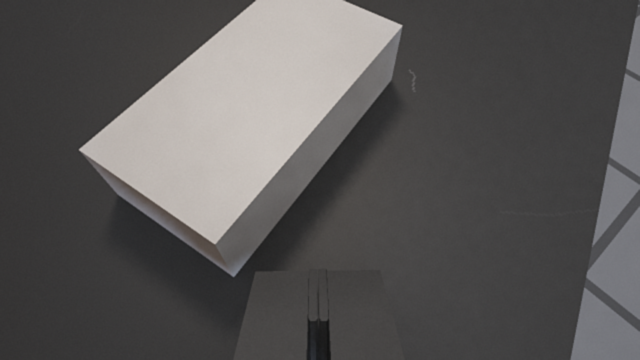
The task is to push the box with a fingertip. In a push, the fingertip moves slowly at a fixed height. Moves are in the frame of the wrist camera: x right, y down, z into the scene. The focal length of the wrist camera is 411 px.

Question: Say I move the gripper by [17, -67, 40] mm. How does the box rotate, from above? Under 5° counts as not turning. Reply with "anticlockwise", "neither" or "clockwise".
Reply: anticlockwise
